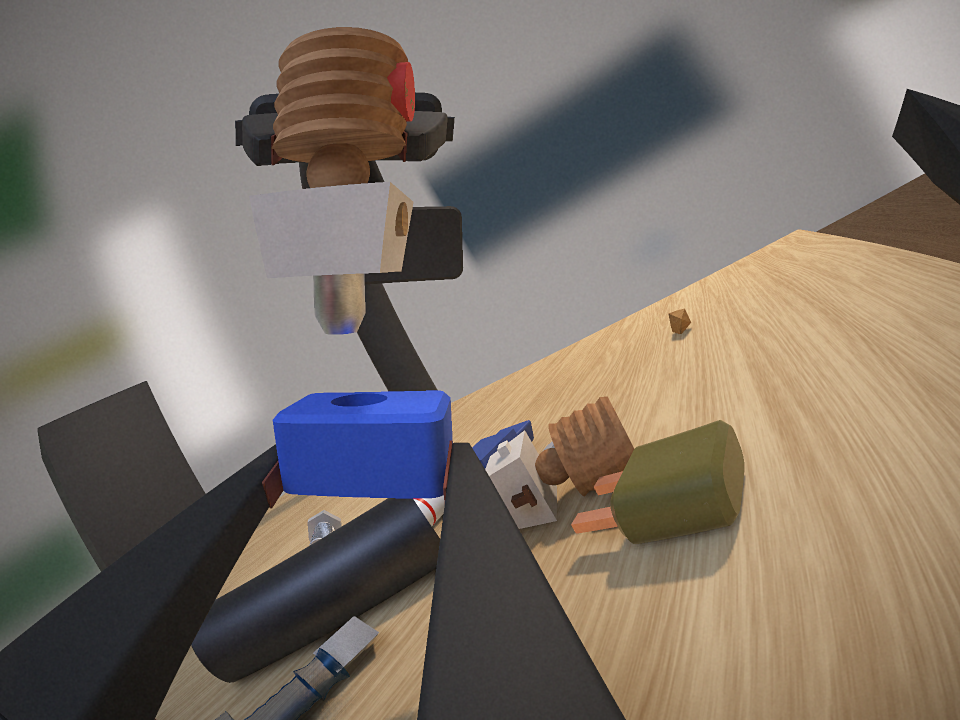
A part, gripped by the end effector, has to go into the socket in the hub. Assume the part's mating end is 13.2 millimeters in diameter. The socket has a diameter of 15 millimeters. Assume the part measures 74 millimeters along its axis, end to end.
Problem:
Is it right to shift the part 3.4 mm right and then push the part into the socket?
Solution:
No. Swing the part's tail end 4° away from the camera, pivoting on its tip. Then make that move, and slide it straight in.
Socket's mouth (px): (359, 399)
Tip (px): (341, 332)
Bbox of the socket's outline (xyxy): [330, 393, 387, 406]
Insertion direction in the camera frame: [0.03, 0.99, 0.14]
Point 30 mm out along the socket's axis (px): (351, 283)
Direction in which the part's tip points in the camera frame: [0.00, 0.98, 0.21]
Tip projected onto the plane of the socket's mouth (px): (346, 400)
